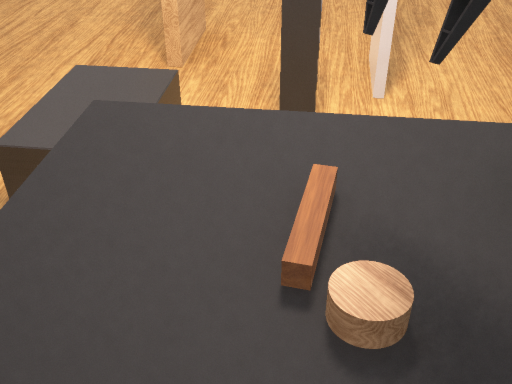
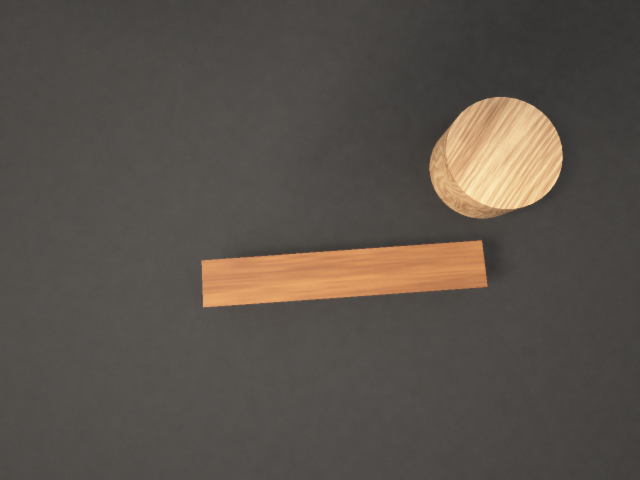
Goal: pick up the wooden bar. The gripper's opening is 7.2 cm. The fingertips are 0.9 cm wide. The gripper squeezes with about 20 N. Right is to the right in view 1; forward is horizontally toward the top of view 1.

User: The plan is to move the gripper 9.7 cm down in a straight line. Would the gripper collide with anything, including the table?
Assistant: No
